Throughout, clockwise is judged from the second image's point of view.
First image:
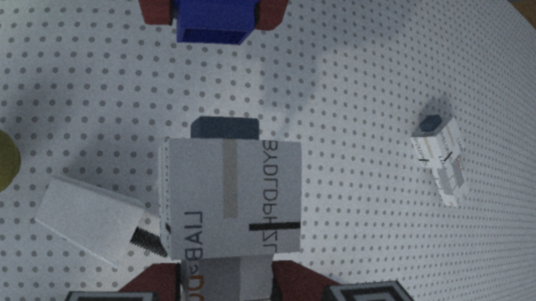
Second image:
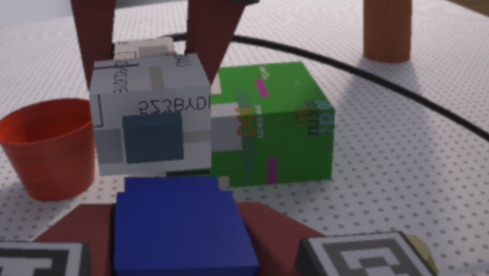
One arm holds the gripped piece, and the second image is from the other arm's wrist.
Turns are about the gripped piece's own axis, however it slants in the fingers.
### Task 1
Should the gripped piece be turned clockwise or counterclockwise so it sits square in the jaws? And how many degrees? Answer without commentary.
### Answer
clockwise, 10°

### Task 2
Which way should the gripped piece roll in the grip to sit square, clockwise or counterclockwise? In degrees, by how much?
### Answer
clockwise, 10°
